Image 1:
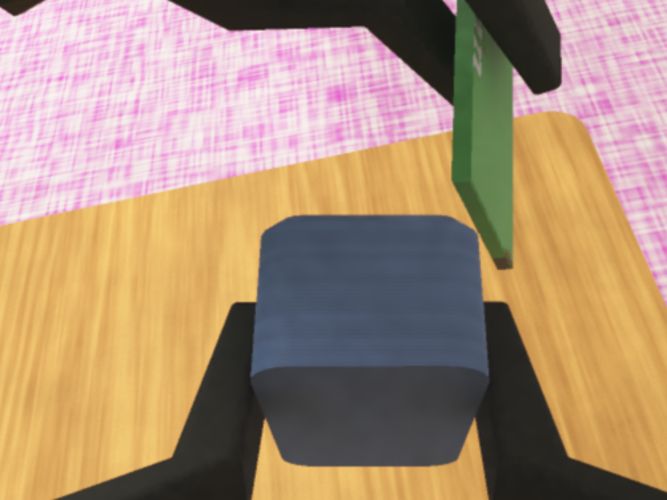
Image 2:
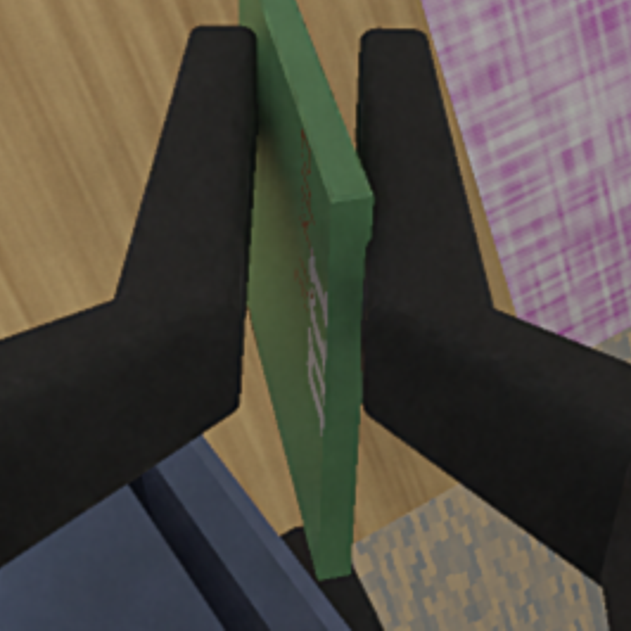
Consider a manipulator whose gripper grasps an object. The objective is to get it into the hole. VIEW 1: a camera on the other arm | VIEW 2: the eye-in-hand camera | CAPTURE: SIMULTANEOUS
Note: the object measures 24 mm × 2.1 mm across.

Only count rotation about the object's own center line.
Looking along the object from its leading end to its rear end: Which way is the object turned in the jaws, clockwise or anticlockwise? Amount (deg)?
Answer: 14° clockwise
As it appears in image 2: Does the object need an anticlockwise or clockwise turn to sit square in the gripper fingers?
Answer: Clockwise
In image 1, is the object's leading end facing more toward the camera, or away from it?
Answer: Toward
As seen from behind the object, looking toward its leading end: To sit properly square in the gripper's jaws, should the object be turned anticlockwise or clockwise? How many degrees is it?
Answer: 14° clockwise
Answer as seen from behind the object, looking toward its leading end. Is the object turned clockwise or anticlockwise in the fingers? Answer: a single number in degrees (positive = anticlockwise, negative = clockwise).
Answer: 14
